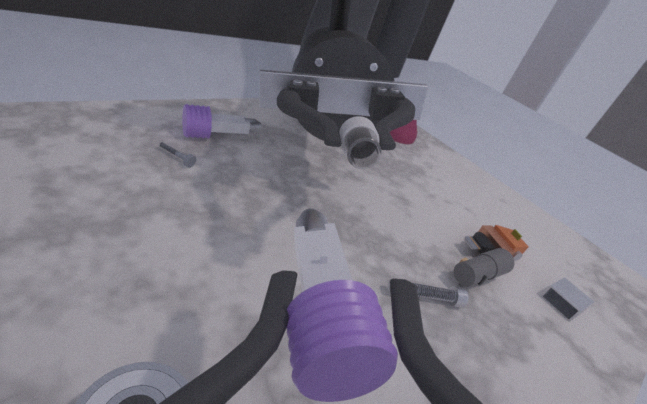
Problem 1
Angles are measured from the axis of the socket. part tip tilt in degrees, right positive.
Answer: -6
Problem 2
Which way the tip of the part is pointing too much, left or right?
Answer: It points too much to the left.
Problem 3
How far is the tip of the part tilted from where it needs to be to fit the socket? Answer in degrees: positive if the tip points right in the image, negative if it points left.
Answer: -6°
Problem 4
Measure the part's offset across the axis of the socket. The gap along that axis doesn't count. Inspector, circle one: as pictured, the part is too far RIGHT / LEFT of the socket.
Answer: Left
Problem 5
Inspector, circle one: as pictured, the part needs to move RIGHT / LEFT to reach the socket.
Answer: Right
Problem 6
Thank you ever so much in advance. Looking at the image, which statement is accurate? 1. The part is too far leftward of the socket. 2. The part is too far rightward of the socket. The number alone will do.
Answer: 1
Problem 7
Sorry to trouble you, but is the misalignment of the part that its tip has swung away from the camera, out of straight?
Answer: No
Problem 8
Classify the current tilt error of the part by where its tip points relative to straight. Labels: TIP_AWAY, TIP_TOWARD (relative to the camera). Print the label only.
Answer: TIP_TOWARD
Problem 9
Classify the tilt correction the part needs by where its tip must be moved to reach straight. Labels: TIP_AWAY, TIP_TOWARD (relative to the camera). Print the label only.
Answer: TIP_AWAY
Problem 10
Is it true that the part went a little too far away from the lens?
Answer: Yes
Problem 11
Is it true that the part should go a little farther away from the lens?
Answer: No
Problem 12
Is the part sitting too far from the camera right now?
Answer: Yes
